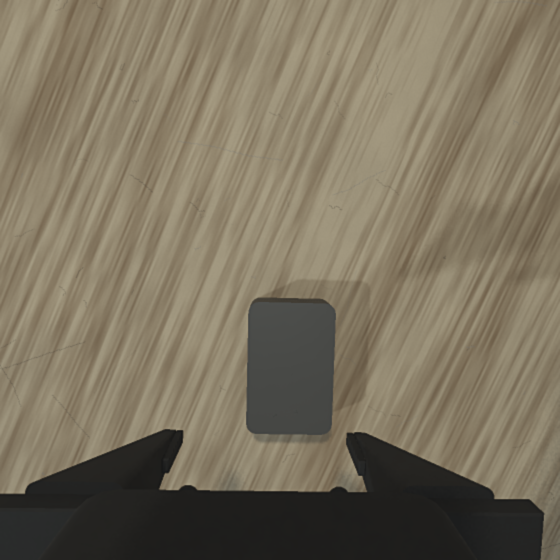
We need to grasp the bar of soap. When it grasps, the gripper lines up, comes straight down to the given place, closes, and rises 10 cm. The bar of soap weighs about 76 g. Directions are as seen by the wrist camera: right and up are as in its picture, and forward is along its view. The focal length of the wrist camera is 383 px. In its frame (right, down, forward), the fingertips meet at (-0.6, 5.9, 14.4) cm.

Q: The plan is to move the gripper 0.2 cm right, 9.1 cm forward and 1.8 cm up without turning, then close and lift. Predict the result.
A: A finger hits the bar of soap on the way in.

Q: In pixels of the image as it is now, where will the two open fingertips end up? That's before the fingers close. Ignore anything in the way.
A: (224, 345) and (323, 347)

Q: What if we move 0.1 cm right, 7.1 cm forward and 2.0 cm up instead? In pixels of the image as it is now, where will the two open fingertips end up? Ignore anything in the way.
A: (217, 348) and (325, 350)

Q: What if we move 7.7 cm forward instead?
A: (217, 381) and (323, 383)

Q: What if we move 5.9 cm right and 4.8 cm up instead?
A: (341, 307) and (502, 310)

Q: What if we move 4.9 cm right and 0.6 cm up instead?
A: (313, 419) and (474, 422)
